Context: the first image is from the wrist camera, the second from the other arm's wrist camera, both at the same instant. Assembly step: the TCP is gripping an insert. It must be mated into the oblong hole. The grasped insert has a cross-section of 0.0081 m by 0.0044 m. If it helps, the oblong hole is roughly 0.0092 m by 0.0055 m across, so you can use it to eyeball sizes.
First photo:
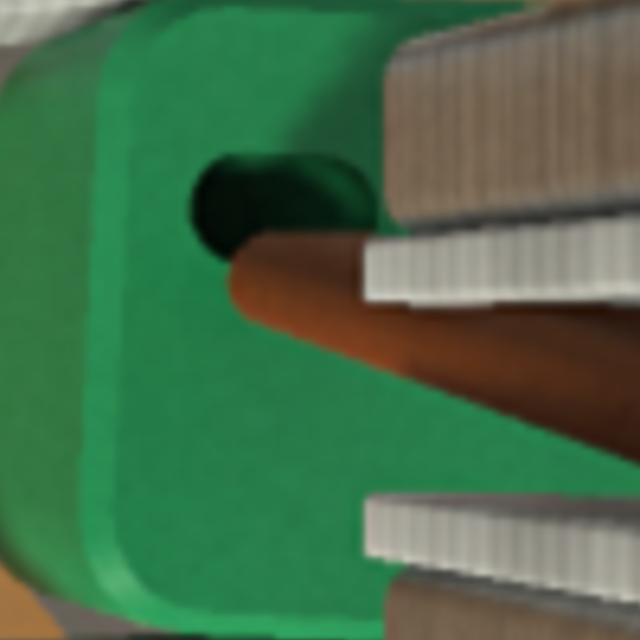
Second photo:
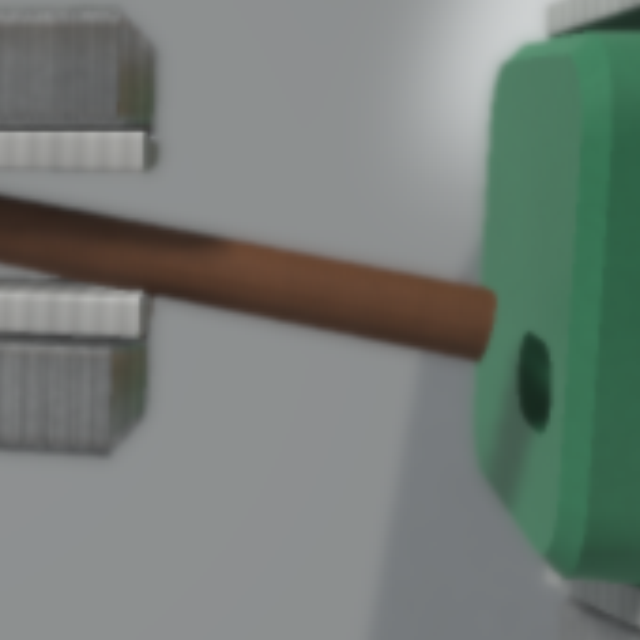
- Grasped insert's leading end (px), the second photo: x=479, y=323
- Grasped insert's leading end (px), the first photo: x=313, y=279
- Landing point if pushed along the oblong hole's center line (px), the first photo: x=282, y=281
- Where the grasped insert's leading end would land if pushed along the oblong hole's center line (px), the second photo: x=537, y=325
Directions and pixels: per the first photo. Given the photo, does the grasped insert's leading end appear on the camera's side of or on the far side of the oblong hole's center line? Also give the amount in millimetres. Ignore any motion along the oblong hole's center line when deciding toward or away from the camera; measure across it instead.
0 mm
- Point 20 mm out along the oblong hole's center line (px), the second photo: x=193, y=366
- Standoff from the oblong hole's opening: 3 mm
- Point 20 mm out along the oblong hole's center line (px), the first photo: x=509, y=181
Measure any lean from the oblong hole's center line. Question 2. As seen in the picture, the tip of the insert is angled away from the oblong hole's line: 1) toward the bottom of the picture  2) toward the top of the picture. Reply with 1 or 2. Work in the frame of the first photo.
2
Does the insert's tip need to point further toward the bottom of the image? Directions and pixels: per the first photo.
Yes
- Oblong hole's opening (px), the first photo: x=283, y=210
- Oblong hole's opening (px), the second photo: x=534, y=381
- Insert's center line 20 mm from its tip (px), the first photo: x=547, y=352
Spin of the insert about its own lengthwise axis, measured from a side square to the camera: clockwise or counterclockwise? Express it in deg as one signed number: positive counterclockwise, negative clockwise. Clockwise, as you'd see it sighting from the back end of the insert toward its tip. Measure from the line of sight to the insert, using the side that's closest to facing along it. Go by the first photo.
17
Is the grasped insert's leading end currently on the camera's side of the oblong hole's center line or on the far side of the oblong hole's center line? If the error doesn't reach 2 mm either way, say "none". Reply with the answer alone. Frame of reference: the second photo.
none
